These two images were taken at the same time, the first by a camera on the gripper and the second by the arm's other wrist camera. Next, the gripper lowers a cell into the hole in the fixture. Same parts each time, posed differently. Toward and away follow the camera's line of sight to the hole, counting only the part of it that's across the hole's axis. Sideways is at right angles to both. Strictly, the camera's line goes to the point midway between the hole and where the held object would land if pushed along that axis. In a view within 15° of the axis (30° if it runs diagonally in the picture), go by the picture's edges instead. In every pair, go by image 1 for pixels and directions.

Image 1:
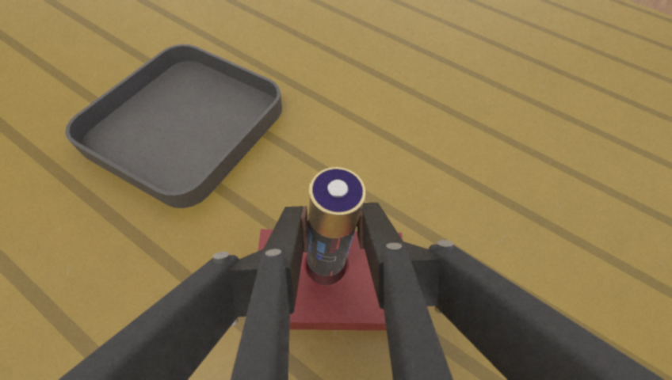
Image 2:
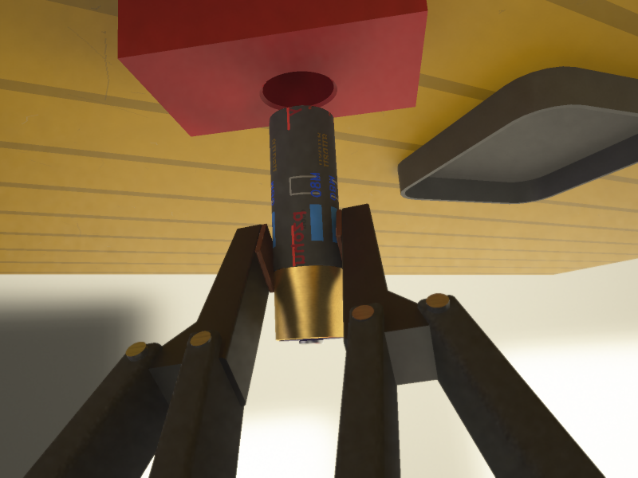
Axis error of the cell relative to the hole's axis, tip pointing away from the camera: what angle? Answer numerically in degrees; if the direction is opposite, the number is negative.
-0.1
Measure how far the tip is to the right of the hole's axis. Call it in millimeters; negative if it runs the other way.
0
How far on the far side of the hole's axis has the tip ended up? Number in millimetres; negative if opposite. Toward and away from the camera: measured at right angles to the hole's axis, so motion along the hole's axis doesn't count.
0
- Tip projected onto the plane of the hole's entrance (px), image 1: (326, 263)
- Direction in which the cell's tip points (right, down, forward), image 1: [-0.09, 0.52, 0.85]

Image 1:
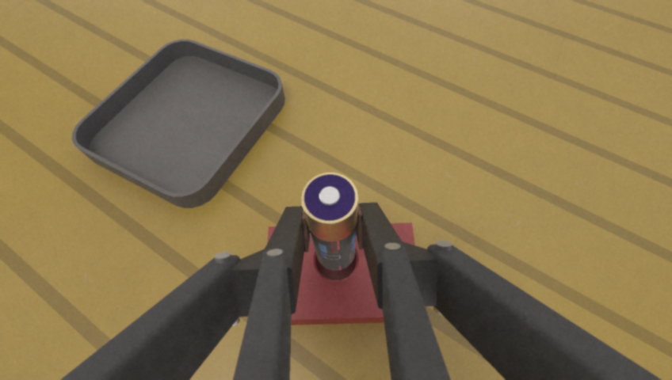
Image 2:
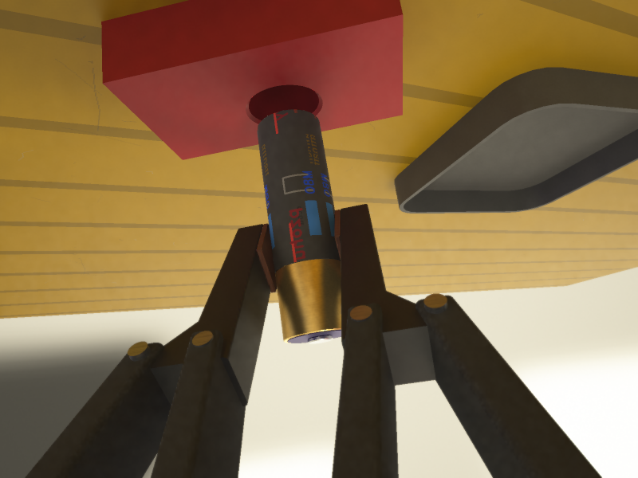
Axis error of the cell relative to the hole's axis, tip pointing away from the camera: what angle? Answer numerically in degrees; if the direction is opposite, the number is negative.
2.1
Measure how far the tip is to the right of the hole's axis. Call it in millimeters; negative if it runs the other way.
0
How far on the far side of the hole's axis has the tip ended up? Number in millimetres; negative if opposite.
2
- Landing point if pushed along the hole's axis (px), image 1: (335, 255)
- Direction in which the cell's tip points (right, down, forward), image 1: [0.03, 0.44, 0.90]

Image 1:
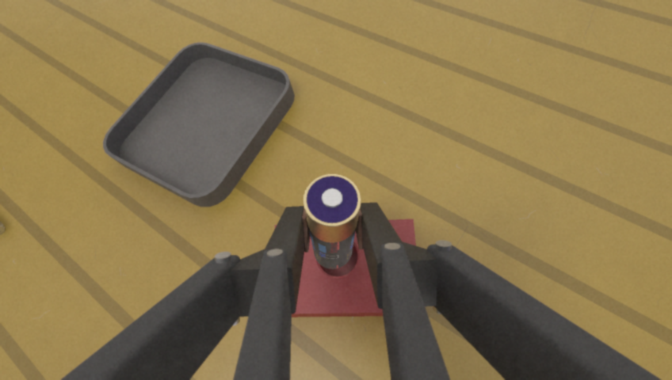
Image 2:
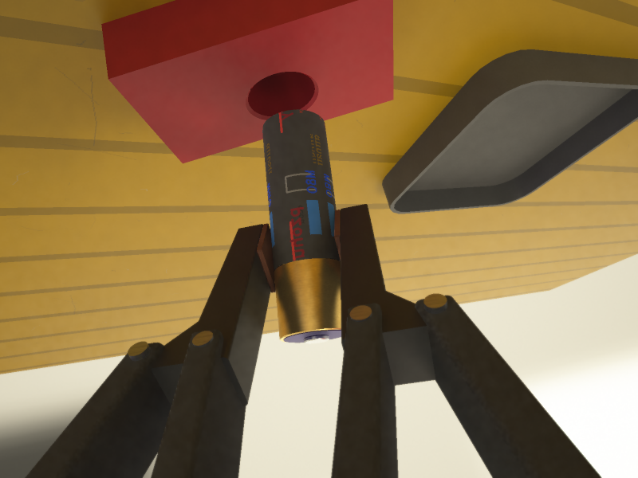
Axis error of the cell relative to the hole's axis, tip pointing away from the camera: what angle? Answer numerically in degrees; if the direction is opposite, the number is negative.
3.7
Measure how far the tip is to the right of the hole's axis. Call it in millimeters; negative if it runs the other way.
-1
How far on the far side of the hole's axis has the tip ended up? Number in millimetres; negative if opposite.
1
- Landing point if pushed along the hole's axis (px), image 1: (335, 255)
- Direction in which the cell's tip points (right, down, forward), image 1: [-0.01, 0.41, 0.91]

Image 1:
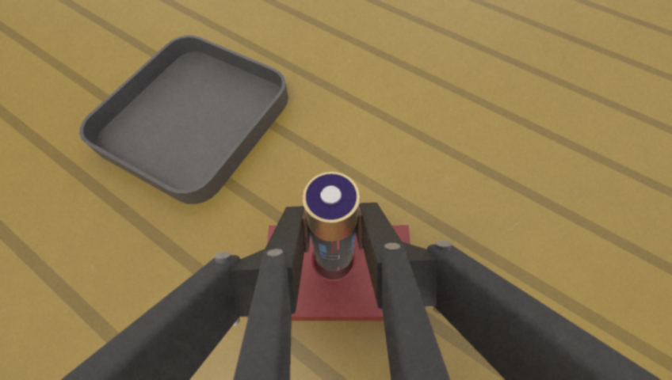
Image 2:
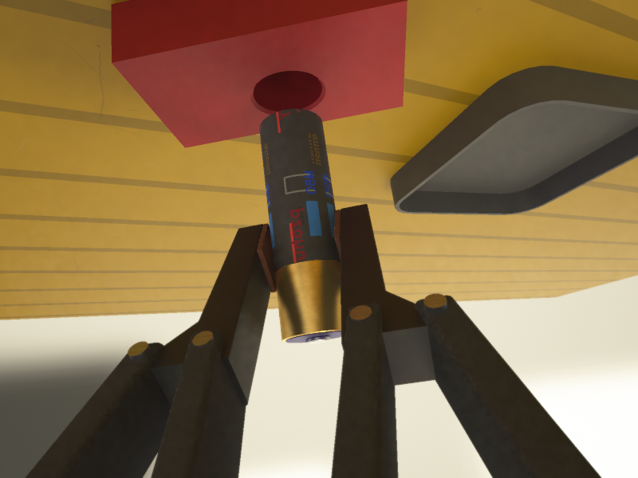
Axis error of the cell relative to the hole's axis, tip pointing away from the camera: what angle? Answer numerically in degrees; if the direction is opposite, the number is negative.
0.1
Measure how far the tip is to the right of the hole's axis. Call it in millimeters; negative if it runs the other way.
0
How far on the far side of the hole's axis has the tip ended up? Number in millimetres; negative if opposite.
0
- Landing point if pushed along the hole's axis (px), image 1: (334, 258)
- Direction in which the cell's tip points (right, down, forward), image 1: [0.01, 0.45, 0.90]

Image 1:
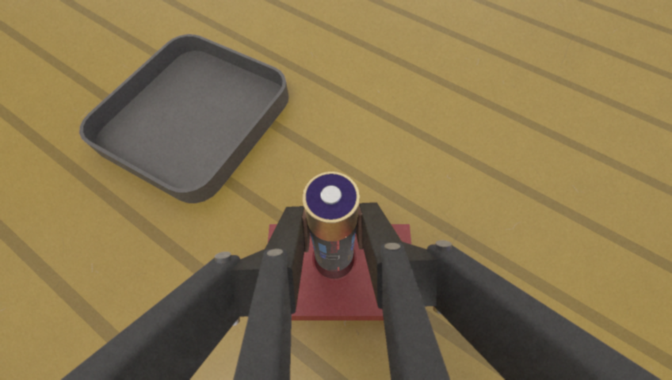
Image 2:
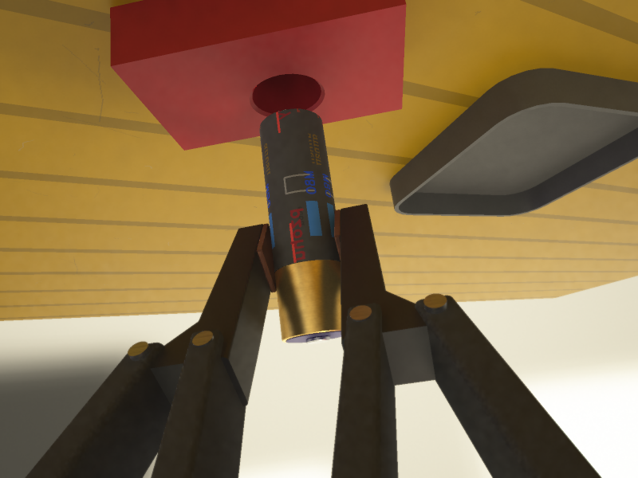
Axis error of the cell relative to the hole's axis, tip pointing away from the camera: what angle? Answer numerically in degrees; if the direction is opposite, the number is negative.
0.0
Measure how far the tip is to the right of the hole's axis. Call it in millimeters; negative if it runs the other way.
0
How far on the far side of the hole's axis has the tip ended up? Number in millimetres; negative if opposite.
0
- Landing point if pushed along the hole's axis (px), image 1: (334, 258)
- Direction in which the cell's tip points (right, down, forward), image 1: [0.01, 0.45, 0.89]

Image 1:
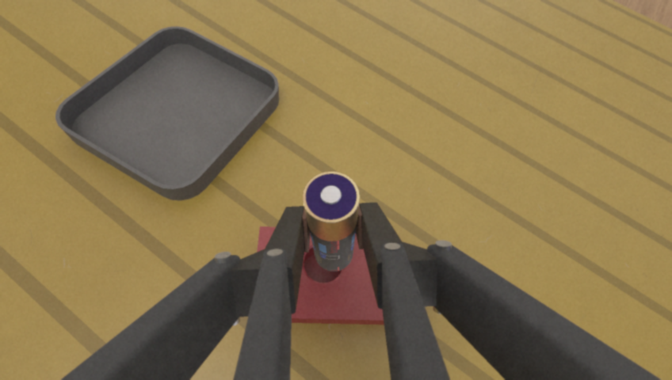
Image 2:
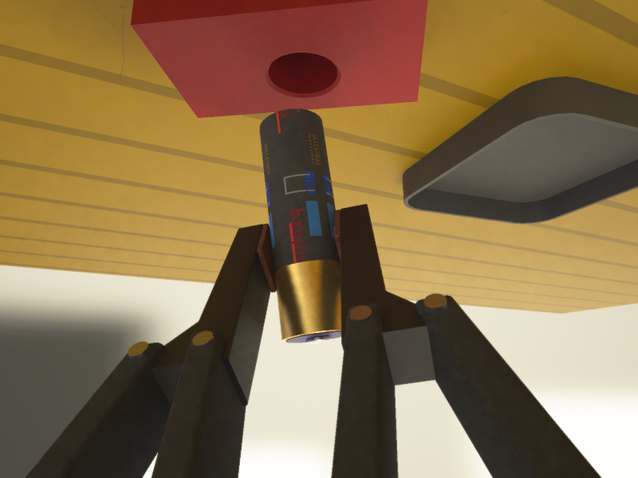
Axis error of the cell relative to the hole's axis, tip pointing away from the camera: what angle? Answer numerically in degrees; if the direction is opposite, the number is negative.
2.8
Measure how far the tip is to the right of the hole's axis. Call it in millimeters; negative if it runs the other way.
4
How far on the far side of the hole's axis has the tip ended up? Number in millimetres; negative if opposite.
2
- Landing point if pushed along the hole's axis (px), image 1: (330, 261)
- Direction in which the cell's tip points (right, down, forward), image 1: [0.01, 0.45, 0.89]
